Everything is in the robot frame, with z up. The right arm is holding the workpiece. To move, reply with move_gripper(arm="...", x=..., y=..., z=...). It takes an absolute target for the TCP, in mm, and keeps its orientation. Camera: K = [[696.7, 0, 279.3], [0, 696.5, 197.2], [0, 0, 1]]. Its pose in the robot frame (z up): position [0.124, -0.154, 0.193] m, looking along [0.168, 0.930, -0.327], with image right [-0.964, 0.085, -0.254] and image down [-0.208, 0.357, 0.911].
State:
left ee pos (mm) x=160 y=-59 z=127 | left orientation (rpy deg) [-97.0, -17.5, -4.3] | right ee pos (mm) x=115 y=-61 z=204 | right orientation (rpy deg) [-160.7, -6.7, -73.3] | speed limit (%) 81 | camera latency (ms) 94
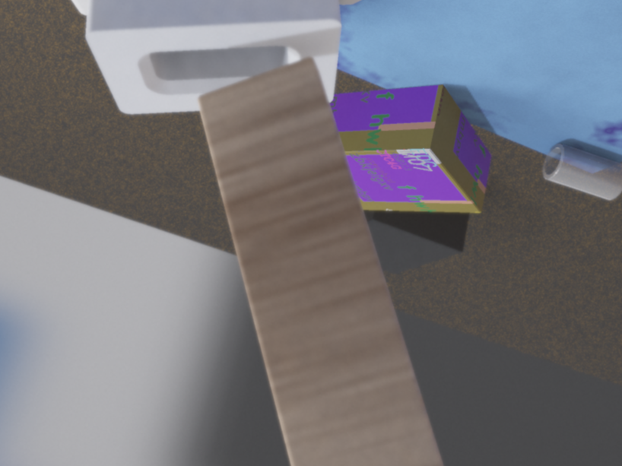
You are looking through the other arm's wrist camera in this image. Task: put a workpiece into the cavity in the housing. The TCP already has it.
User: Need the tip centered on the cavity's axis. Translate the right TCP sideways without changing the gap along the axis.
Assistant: move_gripper(arm="right", x=121, y=-57, z=206)
